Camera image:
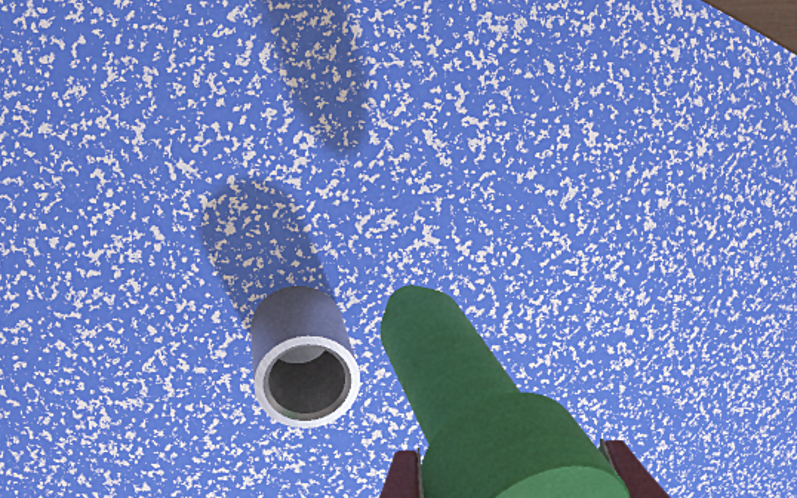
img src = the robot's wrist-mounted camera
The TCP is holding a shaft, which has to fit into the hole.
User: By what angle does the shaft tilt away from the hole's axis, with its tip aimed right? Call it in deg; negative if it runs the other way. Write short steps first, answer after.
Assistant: Tip at (409, 306)
50 mm back along its center line: (465, 403)
If it were straight, that would be at (460, 404)
The difference has a component of 5.6 px right
At about 4.69 px/mm, that's 5.6 / 4.69 = 1.2 mm
Its back end leans asin(1.2 / 50) = 1° that way, so its tip points left
So: -1
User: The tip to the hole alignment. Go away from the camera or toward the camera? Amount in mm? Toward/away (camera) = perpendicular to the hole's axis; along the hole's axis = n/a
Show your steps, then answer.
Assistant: Tip at (409, 306), hole at (307, 383)
Gap along the axis ≈ 3.0 mm
Pushed straight in, it lands at (406, 302)
Its miss has a component of 46.2 px toward the camera
Scale that way ≈ 3.16 px/mm
Offset = 46.2 / 3.16 = 14.6 mm
So: away, 14.6 mm
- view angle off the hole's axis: 31 degrees
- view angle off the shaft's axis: 29 degrees
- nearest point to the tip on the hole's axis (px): (308, 389)
